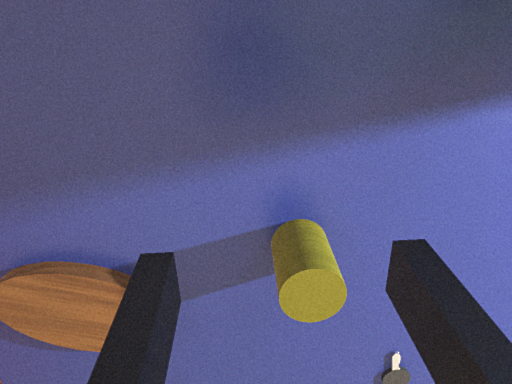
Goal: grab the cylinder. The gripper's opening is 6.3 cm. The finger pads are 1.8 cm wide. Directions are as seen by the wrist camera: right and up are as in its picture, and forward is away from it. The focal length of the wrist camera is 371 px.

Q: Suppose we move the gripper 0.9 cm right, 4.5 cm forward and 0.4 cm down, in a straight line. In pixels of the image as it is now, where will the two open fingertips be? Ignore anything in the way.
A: (223, 261) and (372, 253)

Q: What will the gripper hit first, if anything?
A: Nothing

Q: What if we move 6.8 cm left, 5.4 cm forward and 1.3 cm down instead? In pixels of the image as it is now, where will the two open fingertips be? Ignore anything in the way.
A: (50, 276) and (193, 269)

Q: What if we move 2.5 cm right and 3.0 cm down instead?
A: (261, 376) and (470, 363)

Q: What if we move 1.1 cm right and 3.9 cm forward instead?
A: (225, 253) and (380, 245)

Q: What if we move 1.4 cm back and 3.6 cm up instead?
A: (166, 147) and (406, 136)

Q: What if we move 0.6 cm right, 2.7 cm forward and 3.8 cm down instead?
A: (208, 361) and (377, 351)

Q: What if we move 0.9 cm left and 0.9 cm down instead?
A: (149, 307) and (359, 295)

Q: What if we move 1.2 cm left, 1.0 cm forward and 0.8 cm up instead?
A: (146, 243) and (340, 233)
